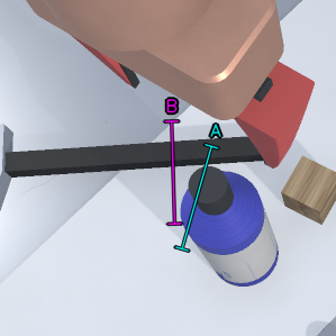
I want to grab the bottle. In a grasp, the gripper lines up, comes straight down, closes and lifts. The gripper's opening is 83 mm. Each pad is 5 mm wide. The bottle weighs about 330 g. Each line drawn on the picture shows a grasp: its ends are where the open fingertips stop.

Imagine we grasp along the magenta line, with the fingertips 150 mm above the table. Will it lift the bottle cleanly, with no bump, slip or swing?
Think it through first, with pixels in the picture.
Open fingertips: [171, 121] and [174, 223]
Way in: clear.
Between the pads: nothing. They close 12 mm to the side of it.
Answer: No.
